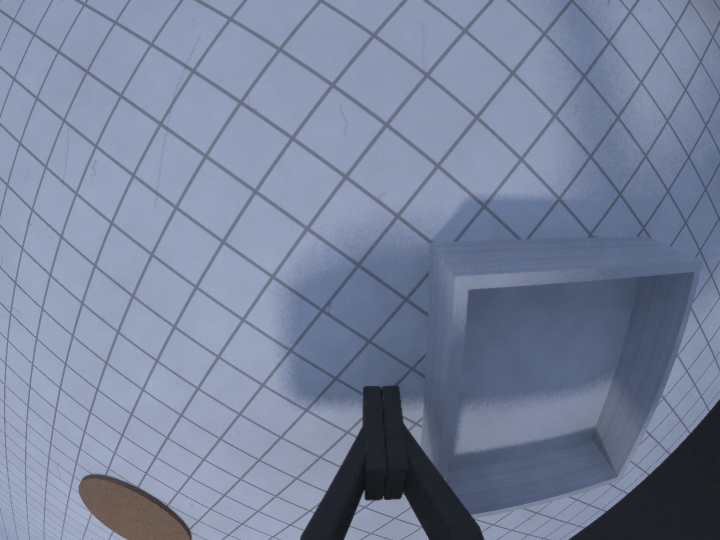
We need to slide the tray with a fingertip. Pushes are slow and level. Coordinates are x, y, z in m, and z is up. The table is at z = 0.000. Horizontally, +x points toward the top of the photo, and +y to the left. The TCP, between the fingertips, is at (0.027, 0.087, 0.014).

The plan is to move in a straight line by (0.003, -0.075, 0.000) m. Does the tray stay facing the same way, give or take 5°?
Yes.
